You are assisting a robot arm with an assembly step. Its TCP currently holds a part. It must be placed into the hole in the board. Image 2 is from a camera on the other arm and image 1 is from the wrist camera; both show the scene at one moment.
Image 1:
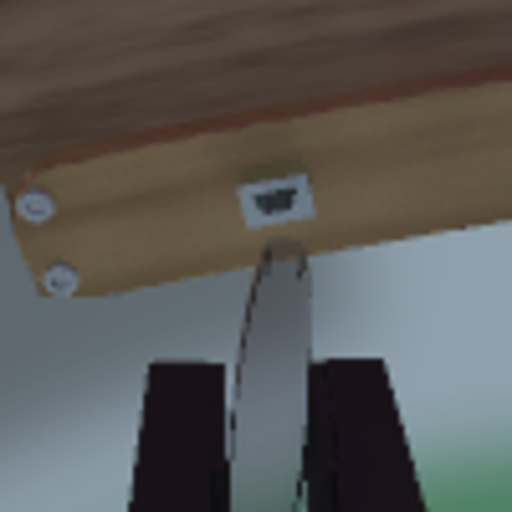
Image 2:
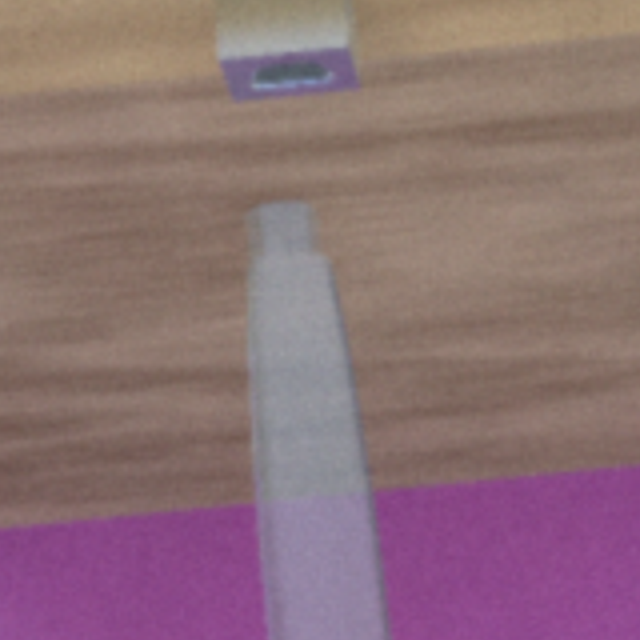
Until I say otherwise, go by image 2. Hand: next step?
Tilt the part's rear end 3 degrees left and 3 degrees towards the camera, pivoting on its tip. Roll it 13 degrees counterclockwise, as seen from its rear end. Shift the part 1 mm right and 1 mm away from the camera. Then slide it straight in.
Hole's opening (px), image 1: (276, 201)
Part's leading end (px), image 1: (285, 246)
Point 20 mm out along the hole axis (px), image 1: (276, 269)
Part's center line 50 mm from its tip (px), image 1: (267, 453)
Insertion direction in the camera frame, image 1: [-0.11, -0.63, 0.77]
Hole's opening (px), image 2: (290, 74)
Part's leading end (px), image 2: (282, 208)
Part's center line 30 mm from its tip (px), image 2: (322, 571)
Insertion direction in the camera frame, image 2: [-0.09, -0.95, 0.30]
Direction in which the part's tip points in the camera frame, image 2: [-0.13, -0.96, 0.25]
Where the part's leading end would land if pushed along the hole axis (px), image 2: (274, 69)
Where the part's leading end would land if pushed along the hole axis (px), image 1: (285, 206)
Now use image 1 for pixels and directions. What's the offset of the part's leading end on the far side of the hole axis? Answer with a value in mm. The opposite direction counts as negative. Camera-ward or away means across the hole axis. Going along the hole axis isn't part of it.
+1
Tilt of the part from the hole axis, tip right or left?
Right
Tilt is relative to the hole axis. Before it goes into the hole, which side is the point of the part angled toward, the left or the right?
It's angled toward the right.
